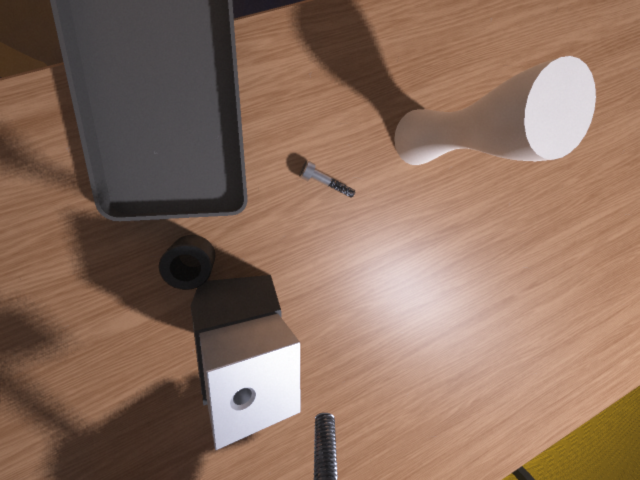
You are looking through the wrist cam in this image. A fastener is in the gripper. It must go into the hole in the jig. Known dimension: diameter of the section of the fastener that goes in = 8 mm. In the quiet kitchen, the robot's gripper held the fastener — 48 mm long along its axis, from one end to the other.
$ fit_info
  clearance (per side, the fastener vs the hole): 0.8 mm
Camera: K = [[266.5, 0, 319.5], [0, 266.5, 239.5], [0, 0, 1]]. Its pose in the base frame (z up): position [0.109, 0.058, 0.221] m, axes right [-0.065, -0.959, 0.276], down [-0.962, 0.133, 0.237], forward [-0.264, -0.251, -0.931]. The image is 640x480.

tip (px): (324, 418)
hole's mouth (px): (243, 398)
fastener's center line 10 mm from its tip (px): (325, 446)
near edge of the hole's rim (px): (239, 392)
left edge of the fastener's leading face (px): (315, 419)
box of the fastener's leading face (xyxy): [315, 411, 334, 424]
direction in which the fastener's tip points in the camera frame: [0.00, -0.40, 0.92]
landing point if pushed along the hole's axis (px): (284, 354)
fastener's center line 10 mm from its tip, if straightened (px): (338, 440)
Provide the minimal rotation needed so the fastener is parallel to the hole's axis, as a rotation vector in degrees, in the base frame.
[29, 8, 2]
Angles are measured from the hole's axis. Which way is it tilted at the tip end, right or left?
right
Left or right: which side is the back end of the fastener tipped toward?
Left
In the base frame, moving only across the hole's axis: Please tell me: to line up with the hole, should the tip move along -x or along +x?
-x
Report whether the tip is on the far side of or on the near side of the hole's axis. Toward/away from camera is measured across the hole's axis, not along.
near side
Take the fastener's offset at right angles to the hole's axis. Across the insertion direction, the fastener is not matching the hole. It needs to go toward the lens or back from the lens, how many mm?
Back from the lens, 10.5 mm.
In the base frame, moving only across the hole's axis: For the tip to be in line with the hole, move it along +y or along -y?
+y
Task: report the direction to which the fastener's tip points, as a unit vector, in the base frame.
[0.15, -0.29, -0.95]
